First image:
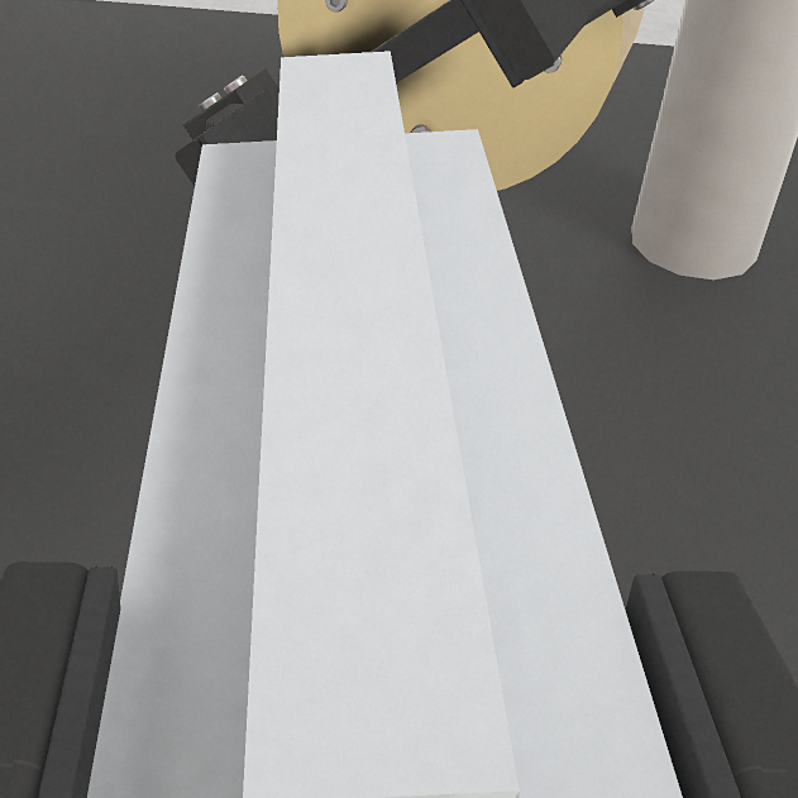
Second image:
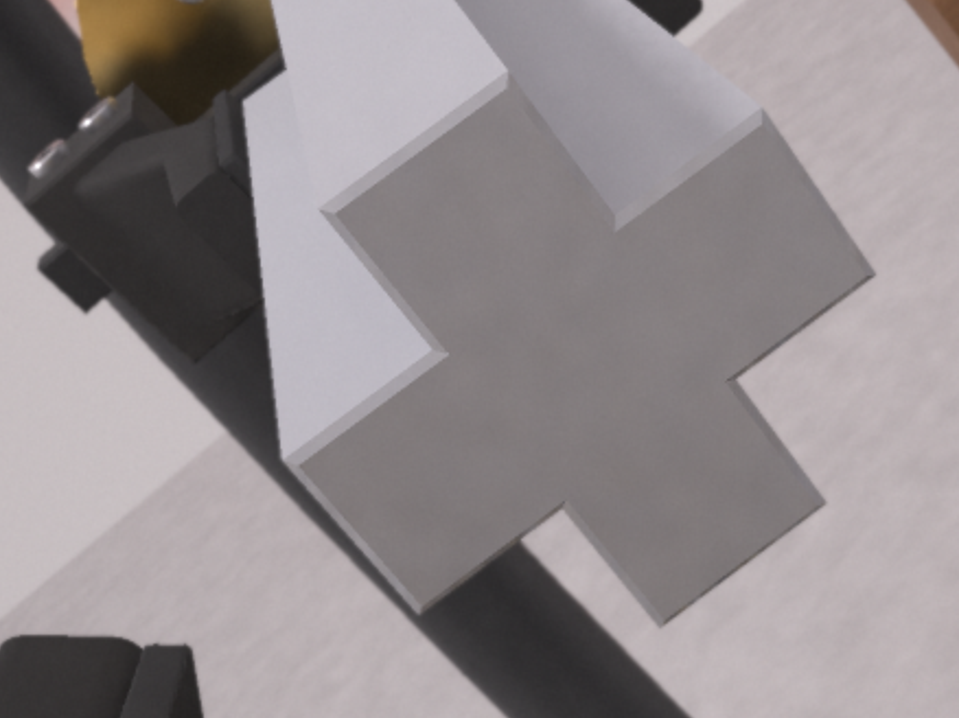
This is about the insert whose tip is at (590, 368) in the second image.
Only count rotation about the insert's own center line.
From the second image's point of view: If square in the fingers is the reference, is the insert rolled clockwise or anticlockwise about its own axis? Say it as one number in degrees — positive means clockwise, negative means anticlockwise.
5
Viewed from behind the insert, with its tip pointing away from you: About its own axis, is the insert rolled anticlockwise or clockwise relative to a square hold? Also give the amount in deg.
5 degrees anticlockwise
